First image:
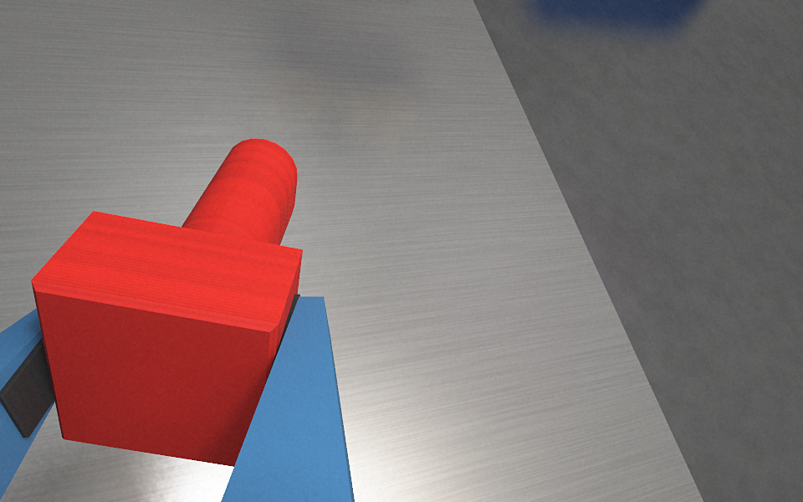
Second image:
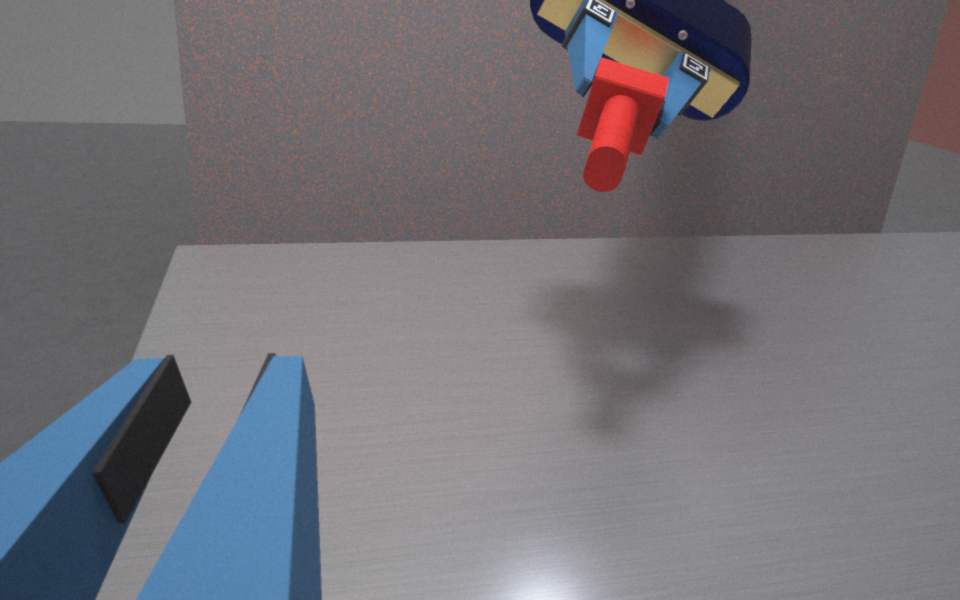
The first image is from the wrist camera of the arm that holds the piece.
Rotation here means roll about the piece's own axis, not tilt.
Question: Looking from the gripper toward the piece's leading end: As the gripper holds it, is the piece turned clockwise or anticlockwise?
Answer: clockwise

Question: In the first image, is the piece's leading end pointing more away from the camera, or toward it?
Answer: away

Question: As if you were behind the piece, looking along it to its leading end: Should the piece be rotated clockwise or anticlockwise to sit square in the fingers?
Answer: anticlockwise

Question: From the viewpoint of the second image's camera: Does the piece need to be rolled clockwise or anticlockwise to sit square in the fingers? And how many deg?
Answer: clockwise, 14.4°

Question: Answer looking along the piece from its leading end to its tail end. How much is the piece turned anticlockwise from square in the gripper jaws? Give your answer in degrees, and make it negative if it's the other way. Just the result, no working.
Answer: 14.4

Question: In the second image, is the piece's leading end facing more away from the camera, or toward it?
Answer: toward
